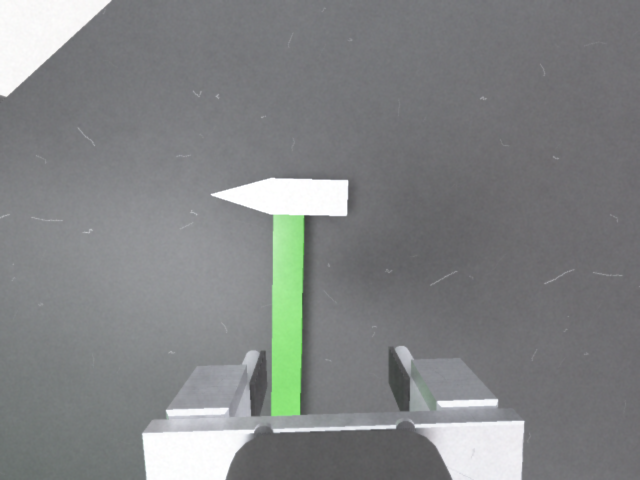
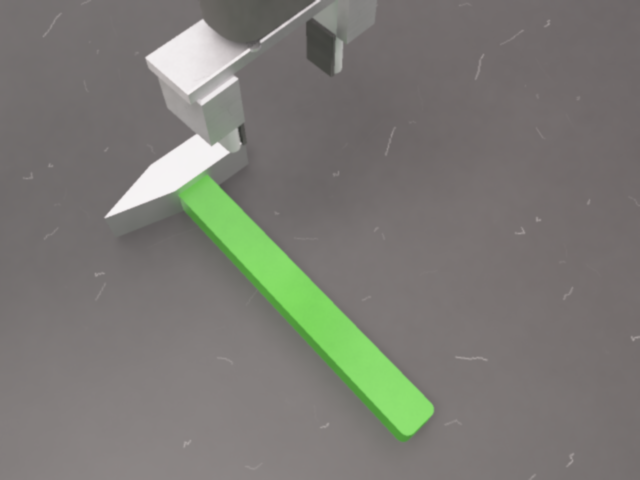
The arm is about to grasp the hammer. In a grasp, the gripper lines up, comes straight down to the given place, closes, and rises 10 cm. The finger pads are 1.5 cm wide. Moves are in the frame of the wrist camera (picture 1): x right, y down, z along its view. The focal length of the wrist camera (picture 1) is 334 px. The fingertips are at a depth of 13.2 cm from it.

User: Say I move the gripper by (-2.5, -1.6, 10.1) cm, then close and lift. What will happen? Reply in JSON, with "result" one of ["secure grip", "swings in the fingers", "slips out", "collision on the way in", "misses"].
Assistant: {"result": "misses"}
